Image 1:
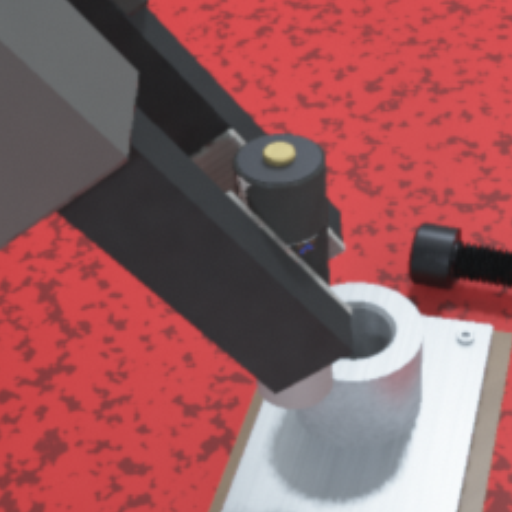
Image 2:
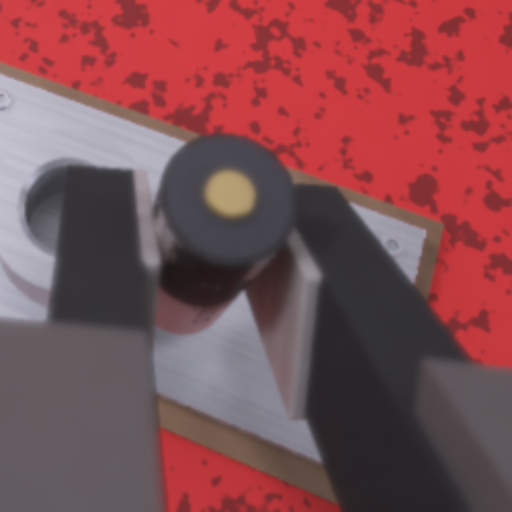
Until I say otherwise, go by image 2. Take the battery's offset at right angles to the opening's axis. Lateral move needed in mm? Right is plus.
-16.9 mm
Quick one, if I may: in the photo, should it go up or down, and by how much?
Up, 13.8 mm
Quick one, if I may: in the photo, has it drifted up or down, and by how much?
Down, 13.8 mm
